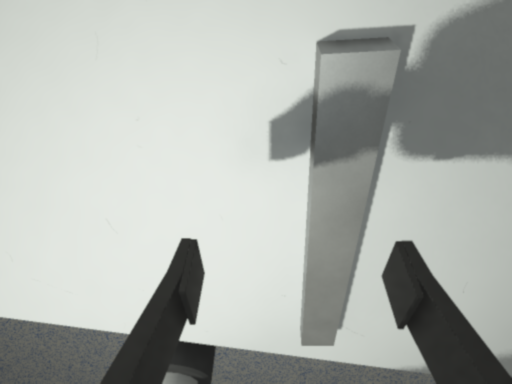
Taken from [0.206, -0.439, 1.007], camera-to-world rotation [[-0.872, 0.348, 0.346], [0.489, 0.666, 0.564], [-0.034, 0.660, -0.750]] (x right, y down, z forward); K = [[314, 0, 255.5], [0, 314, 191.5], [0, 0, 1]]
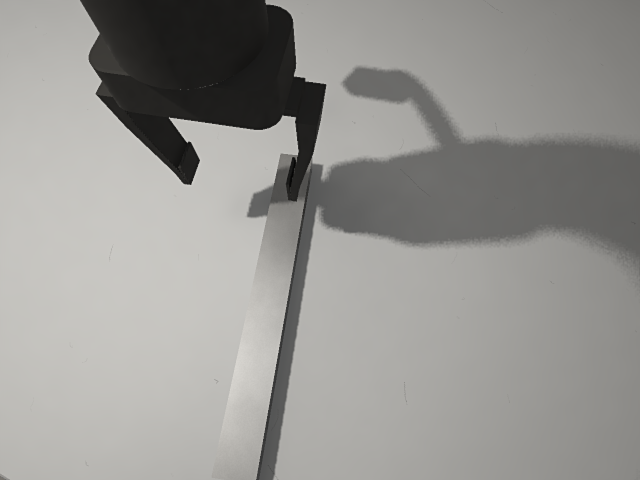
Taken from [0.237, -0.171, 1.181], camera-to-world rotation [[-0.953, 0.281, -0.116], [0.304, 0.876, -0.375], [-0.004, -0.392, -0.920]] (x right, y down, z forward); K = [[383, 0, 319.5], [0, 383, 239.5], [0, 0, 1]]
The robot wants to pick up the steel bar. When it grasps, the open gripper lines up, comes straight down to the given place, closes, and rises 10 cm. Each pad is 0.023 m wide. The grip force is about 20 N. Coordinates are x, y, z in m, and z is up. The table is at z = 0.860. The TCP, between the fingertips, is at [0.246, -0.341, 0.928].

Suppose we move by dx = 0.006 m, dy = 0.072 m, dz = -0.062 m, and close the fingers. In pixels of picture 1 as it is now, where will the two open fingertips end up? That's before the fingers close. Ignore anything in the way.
[269, 243] and [380, 244]

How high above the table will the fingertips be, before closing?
0.006 m

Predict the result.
It's held firmly, and lifts cleanly.
